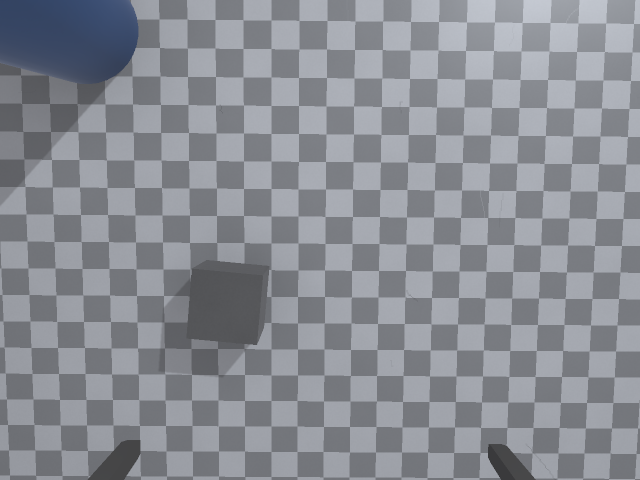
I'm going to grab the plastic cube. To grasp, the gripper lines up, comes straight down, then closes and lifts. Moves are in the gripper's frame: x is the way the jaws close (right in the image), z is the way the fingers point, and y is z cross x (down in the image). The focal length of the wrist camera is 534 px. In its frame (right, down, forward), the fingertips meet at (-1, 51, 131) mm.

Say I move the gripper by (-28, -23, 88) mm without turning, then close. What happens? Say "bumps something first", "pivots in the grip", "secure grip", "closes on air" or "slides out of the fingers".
secure grip

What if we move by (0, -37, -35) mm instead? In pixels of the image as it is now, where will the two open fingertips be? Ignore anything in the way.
(69, 336) and (561, 342)

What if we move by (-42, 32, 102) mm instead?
(123, 406) and (317, 408)

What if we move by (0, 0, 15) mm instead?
(158, 421) and (470, 424)

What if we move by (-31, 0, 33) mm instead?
(75, 394) and (353, 397)

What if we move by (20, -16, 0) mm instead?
(221, 382) and (571, 386)
